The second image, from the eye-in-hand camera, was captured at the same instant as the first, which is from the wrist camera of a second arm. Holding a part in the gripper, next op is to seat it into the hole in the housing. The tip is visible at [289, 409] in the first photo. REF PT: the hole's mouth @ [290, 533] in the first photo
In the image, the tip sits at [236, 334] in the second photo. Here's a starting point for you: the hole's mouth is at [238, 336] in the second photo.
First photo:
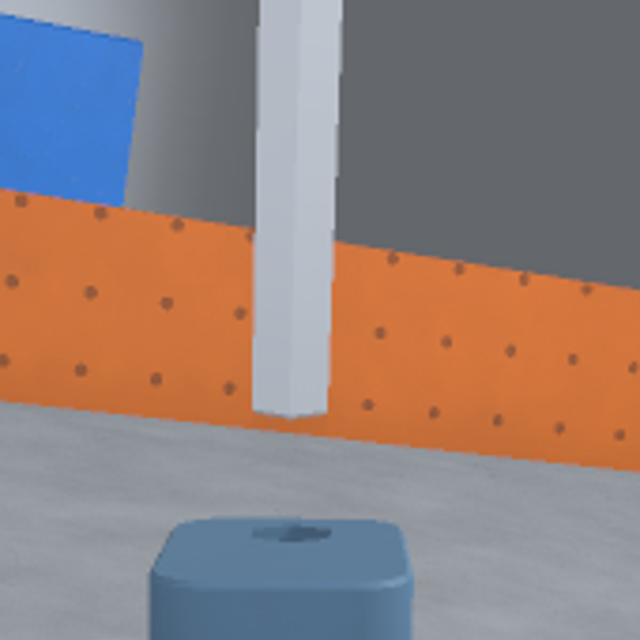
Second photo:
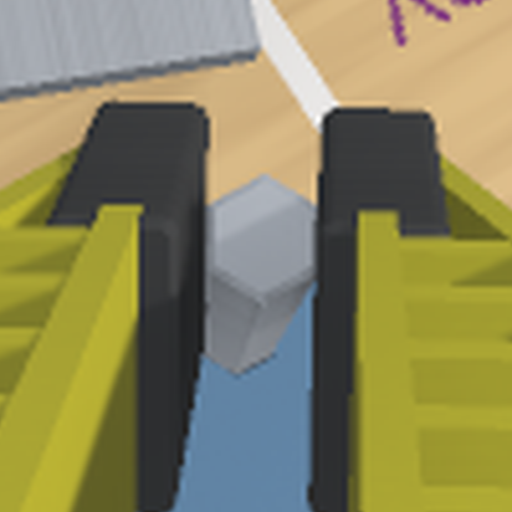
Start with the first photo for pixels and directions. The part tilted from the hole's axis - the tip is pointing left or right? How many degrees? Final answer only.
Left, 1 deg
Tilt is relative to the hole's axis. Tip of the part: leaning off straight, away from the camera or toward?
Away
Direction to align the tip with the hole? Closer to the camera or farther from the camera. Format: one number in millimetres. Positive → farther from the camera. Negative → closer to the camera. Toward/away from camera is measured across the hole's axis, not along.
2.4
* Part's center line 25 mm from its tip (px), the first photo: [298, 100]
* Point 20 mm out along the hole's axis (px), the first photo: [290, 301]
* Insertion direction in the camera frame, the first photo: [-0.01, 0.98, 0.22]
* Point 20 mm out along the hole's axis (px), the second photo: [237, 285]
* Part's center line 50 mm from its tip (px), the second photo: [250, 285]
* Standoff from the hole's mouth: 11.1 mm
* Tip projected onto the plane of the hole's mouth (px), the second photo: [237, 360]
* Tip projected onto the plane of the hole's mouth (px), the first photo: [289, 539]
